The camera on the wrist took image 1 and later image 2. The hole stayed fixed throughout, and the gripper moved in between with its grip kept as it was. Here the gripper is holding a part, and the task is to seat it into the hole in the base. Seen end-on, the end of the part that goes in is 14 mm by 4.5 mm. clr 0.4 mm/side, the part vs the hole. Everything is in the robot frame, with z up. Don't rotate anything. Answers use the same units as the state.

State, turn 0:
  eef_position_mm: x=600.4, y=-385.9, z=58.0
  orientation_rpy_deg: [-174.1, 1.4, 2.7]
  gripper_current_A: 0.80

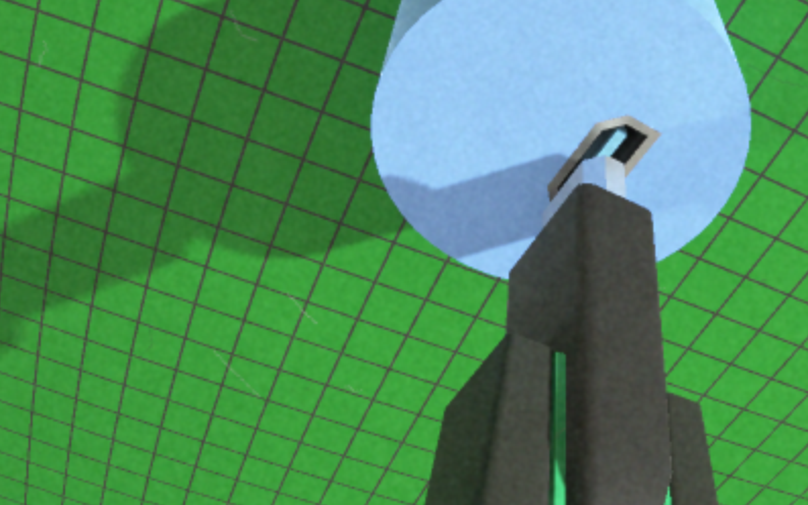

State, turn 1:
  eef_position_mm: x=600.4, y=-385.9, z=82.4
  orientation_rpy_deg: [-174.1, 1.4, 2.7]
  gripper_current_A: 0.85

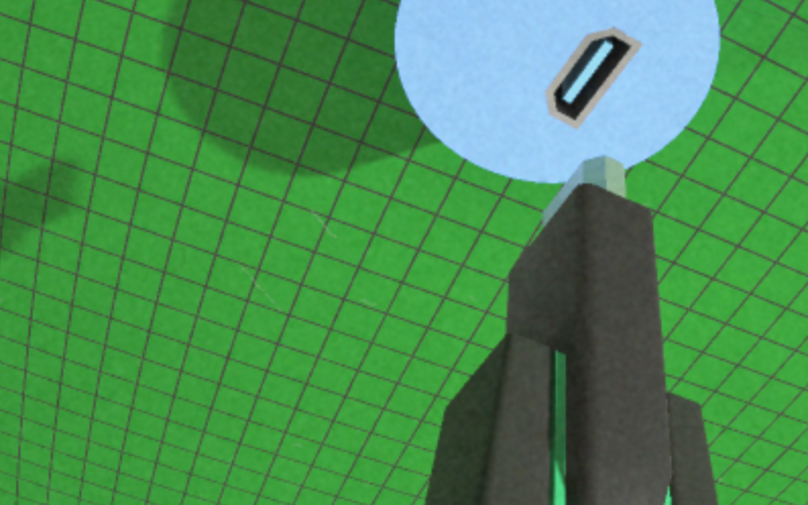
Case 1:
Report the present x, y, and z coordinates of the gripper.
x=600.4, y=-385.9, z=82.4
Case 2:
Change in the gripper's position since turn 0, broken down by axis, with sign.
x=0.0, y=0.0, z=24.4
